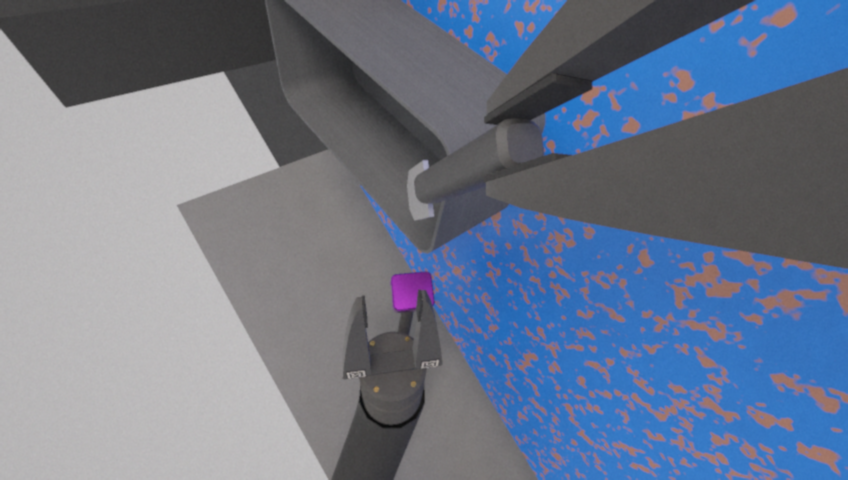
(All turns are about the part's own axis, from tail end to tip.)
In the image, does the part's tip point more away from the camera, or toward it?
Away
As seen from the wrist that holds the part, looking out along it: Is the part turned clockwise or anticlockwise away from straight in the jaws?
Anticlockwise
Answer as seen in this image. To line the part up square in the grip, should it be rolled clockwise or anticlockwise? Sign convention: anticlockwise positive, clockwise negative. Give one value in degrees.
-7
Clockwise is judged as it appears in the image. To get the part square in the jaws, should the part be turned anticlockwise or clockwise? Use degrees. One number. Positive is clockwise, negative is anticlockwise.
7
